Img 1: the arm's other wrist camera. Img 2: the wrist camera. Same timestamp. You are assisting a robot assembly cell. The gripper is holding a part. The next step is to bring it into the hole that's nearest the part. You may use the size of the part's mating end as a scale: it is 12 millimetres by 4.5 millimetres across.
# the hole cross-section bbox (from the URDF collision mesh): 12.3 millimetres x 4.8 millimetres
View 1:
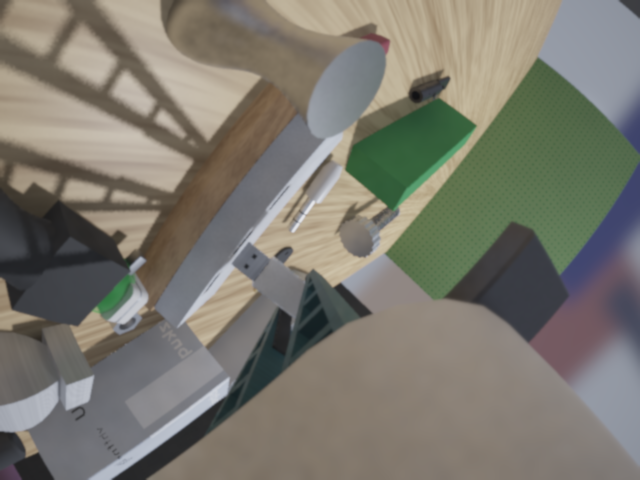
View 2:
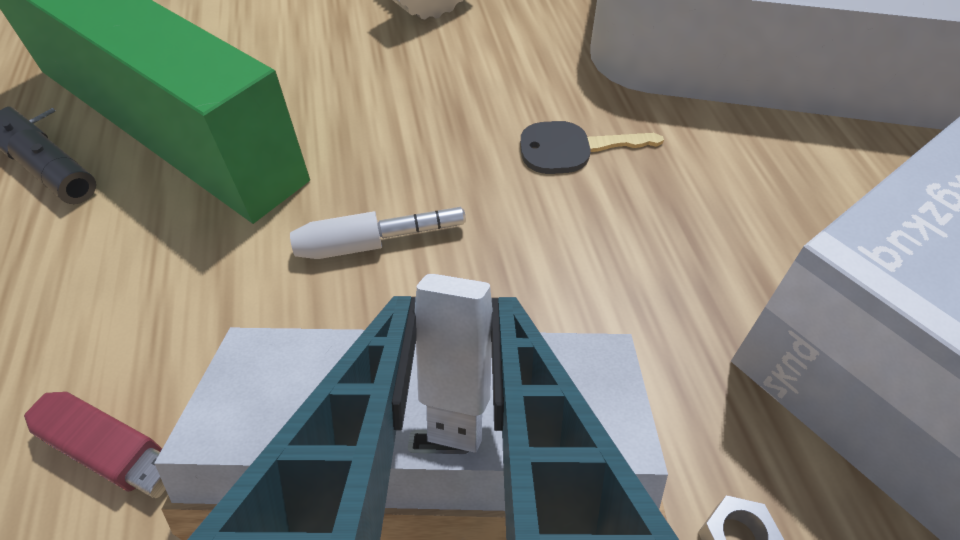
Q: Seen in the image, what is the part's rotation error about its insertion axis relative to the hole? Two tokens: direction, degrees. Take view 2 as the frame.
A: clockwise 16

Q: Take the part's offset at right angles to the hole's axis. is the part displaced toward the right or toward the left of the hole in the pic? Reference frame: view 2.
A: toward the right

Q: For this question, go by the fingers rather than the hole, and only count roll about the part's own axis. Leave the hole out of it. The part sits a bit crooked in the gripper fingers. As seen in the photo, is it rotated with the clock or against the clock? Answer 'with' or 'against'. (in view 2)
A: with

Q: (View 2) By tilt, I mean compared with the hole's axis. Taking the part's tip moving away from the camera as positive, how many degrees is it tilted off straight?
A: -7°

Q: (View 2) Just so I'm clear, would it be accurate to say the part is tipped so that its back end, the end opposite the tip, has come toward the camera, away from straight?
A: No

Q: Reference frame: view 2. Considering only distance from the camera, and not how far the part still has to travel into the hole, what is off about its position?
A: It is too close to the camera

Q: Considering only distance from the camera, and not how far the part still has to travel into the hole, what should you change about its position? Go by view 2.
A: Move it farther from the camera
